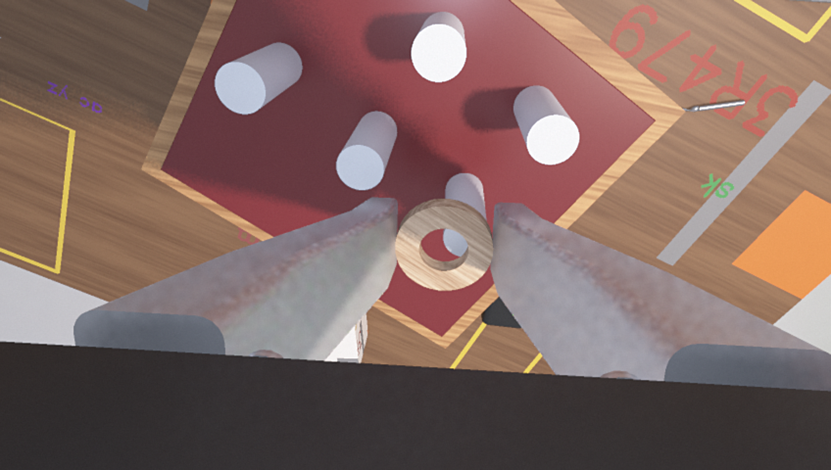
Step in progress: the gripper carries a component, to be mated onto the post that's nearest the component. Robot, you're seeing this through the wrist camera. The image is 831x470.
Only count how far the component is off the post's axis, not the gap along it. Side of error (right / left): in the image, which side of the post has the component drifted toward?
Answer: Left
